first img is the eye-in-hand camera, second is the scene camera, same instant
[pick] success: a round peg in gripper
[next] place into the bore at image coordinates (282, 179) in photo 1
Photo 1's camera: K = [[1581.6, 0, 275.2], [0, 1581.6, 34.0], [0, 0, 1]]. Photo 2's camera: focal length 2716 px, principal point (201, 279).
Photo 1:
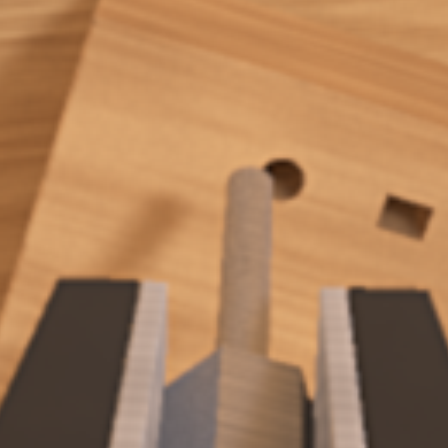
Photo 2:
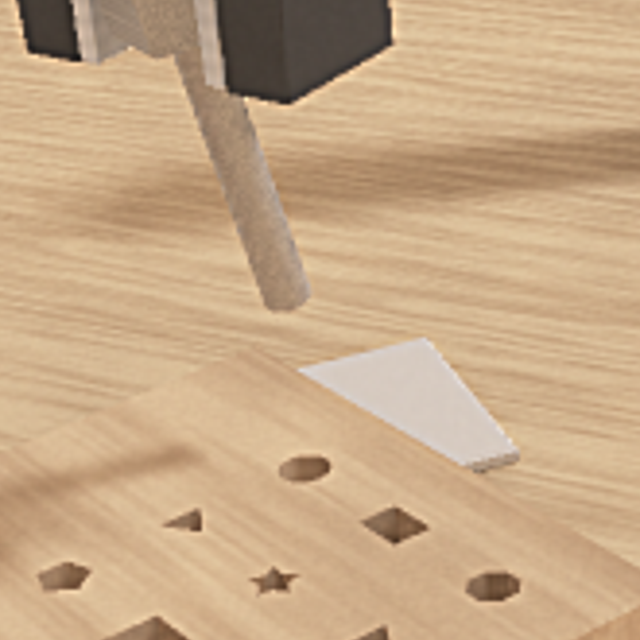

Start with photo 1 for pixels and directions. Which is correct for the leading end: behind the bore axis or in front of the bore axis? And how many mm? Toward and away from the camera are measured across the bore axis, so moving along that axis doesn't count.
in front, 5 mm
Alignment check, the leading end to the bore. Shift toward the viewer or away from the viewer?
away
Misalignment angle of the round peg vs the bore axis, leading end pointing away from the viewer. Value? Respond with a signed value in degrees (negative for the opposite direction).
-14
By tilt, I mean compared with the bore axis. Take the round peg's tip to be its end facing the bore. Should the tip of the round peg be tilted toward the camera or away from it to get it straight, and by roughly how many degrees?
Away from the camera, 14°
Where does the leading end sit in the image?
(249, 185)
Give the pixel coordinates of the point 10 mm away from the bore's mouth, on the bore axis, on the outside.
(282, 208)
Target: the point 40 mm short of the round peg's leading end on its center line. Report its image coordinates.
(238, 442)
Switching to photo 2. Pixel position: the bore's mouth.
(304, 468)
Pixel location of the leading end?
(287, 296)
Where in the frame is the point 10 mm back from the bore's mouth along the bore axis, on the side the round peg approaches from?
(293, 384)
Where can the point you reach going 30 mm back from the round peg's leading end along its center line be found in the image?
(202, 61)
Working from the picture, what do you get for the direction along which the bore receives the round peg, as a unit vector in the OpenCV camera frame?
[0.13, 0.89, 0.43]
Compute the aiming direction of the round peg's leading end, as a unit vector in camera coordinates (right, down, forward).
[0.29, 0.77, 0.57]
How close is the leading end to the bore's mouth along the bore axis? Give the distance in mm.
17 mm
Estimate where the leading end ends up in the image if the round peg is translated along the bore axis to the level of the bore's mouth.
(306, 438)
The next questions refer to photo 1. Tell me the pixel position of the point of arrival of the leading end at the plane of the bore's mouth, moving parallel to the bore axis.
(251, 138)
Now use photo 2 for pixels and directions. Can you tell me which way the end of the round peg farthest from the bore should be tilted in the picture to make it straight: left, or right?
Right
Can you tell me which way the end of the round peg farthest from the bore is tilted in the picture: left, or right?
Left
